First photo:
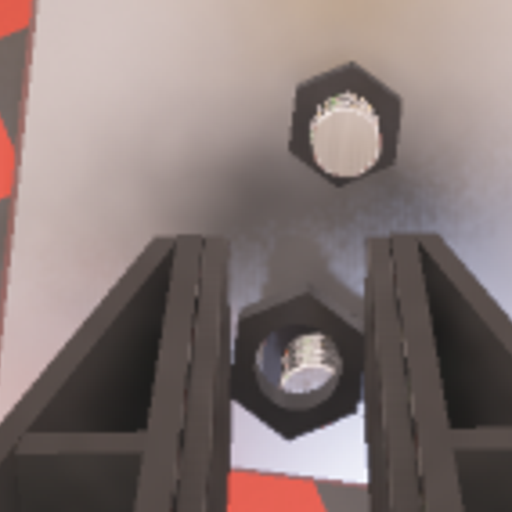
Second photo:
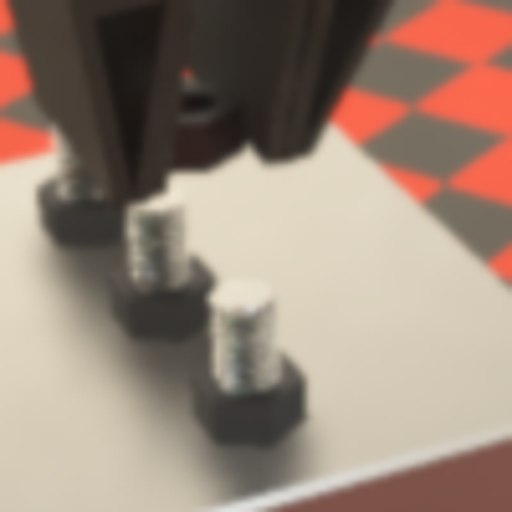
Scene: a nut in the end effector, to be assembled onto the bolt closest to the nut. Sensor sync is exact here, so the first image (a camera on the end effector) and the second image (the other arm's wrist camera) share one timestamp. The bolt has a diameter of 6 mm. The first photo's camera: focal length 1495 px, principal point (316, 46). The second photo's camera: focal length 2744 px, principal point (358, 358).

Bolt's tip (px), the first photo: (312, 397)
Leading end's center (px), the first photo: (297, 351)
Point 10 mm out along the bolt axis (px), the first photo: (310, 439)
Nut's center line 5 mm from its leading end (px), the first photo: (297, 366)
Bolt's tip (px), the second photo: (242, 293)
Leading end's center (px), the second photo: (186, 155)
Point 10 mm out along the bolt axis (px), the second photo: (236, 197)
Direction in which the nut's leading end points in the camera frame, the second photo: [0.05, 0.89, 0.44]
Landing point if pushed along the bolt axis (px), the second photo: (194, 264)
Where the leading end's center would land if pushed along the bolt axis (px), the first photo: (302, 311)

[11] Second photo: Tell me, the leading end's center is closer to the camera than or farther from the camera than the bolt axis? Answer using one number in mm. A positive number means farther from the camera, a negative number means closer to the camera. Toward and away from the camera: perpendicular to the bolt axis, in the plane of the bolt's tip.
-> 6.1

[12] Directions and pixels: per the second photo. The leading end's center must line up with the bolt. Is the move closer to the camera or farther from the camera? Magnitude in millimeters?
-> 6.1 mm closer

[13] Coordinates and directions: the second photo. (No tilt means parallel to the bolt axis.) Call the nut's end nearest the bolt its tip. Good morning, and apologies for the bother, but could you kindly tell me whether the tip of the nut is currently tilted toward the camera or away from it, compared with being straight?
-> Toward

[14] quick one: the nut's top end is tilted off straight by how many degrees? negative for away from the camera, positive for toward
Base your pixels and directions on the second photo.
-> -5°

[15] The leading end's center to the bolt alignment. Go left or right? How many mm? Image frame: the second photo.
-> 4.3 mm right

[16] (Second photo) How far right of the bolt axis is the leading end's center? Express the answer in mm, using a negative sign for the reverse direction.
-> -4.3

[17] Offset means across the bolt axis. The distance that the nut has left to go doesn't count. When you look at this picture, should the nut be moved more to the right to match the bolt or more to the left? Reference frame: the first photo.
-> right

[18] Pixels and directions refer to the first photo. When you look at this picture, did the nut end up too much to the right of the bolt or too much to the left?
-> left
